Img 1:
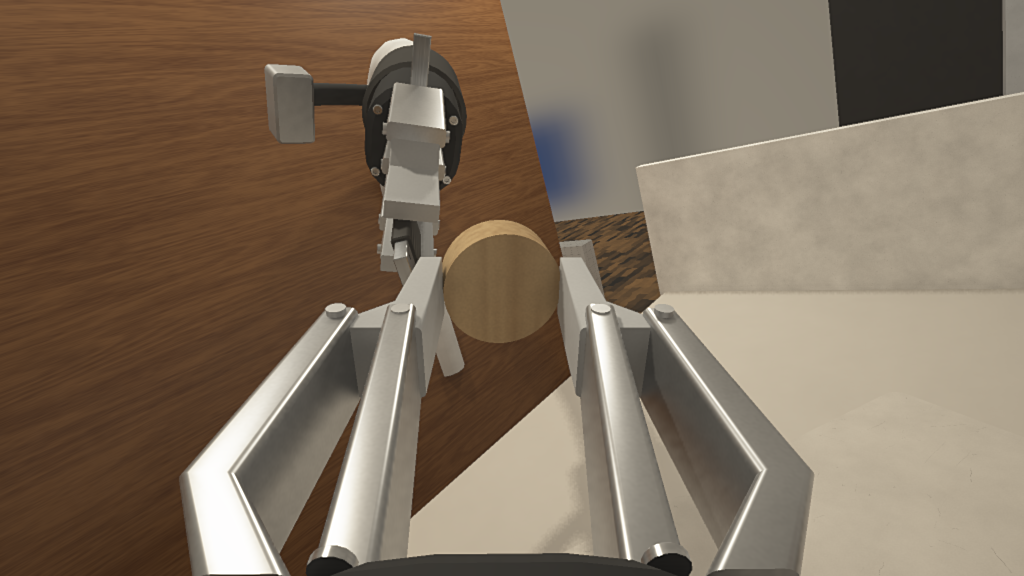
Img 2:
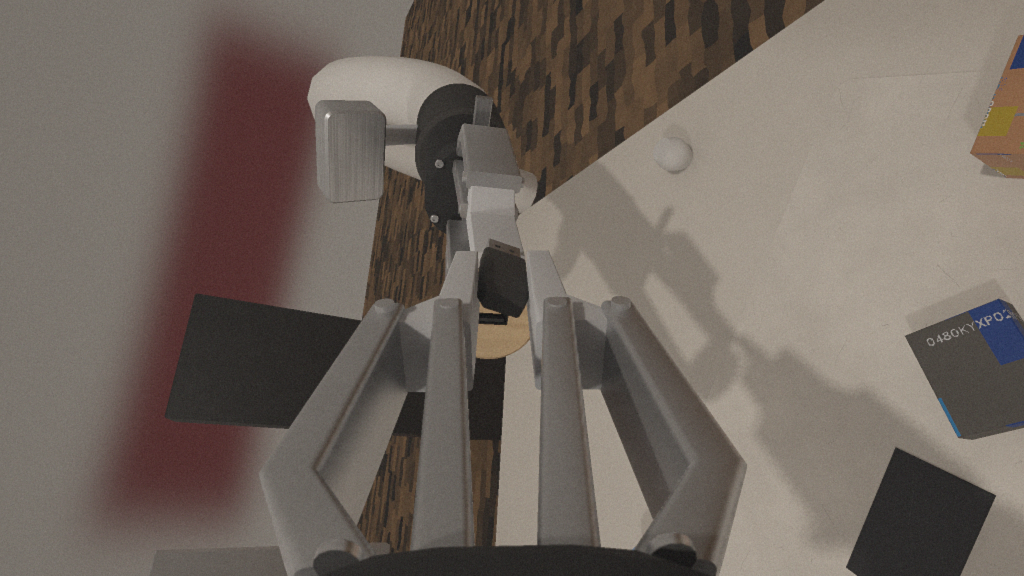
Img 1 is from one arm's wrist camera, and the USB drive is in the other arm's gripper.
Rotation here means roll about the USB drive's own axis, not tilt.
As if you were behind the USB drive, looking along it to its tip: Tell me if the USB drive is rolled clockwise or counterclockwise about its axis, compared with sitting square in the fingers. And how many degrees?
Clockwise, 20°
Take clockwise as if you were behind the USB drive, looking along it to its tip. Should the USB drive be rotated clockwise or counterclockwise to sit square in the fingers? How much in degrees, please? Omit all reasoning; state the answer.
Counterclockwise, 20°
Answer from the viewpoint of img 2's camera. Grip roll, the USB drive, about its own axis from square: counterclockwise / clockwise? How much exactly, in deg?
Clockwise, 20°
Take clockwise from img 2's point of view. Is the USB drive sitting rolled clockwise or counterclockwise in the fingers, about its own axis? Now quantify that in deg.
Clockwise, 20°
